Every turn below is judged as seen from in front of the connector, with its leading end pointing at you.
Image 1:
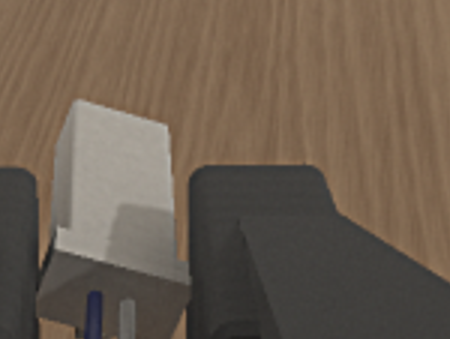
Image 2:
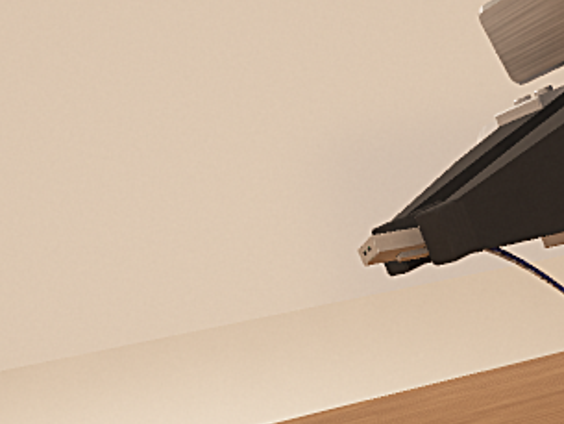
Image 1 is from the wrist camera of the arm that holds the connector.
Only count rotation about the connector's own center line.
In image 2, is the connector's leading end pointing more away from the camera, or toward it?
toward
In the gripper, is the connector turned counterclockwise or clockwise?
counterclockwise
